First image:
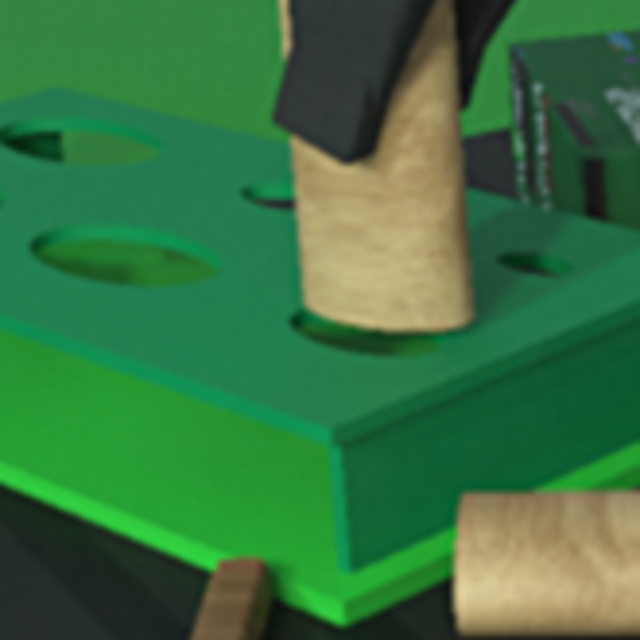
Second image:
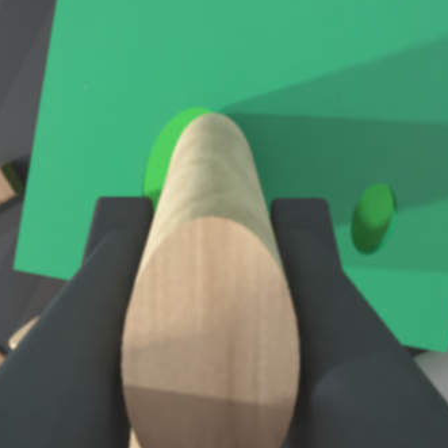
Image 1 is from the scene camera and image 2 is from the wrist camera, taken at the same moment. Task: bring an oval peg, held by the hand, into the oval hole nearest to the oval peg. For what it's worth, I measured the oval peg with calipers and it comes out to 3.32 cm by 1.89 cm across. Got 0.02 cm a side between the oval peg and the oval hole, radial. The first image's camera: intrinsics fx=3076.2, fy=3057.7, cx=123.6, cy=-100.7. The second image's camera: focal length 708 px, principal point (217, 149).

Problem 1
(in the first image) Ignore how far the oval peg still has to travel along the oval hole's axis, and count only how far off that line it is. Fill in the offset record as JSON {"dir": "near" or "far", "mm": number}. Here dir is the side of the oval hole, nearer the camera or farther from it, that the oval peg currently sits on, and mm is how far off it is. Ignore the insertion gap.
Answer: {"dir": "far", "mm": 3.8}

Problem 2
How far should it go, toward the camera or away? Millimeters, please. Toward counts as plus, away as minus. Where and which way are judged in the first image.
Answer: +3.8 mm

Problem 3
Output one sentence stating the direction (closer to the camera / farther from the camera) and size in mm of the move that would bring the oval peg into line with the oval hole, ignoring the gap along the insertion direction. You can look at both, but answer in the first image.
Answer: Move it 3.8 mm closer to the camera.

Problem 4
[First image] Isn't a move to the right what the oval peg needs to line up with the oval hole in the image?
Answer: No

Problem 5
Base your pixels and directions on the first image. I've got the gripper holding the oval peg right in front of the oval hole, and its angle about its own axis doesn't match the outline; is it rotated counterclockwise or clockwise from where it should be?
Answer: It's rotated 11° counterclockwise from where it should be.

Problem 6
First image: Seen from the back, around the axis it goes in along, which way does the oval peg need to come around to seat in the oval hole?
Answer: Clockwise

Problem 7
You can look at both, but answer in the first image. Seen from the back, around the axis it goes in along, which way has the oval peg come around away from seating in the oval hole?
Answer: Counterclockwise
